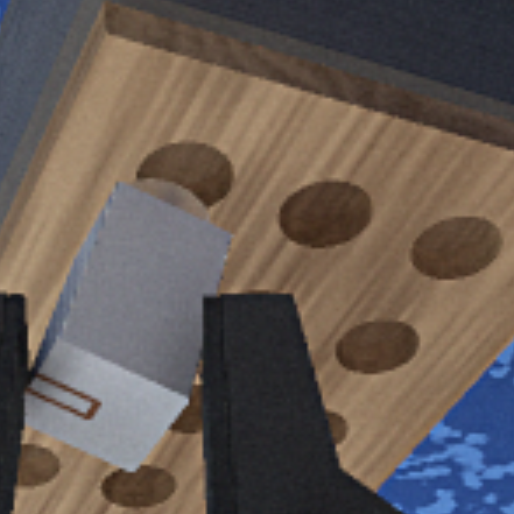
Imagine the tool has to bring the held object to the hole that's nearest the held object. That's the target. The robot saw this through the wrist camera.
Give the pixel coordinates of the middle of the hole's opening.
(184, 178)
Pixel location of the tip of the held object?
(161, 216)
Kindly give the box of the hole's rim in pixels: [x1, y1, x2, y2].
[135, 141, 234, 213]
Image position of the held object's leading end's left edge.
(113, 211)
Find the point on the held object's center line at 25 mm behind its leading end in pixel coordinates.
(108, 376)
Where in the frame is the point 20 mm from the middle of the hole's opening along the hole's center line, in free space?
(197, 294)
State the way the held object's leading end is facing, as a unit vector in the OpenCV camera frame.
[0.23, -0.60, 0.76]
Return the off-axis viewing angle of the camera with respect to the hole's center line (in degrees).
44°
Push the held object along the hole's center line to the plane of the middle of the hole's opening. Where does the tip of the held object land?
(156, 157)
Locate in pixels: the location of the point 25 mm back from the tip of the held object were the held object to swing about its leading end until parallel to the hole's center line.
(175, 383)
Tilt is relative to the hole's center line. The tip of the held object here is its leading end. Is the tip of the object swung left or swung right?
It's swung right.
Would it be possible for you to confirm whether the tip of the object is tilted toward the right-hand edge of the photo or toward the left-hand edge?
It is tilted toward the right-hand edge.
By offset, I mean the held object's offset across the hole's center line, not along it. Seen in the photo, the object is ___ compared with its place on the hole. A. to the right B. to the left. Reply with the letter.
B
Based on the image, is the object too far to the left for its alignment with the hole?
Yes
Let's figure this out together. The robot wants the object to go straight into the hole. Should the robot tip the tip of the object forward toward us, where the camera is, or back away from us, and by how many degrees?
Forward toward us, 2 degrees.
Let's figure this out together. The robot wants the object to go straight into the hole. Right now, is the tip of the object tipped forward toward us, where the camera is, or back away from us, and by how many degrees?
Back away from us, 2 degrees.
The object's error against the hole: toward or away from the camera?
Toward
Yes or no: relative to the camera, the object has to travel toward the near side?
No
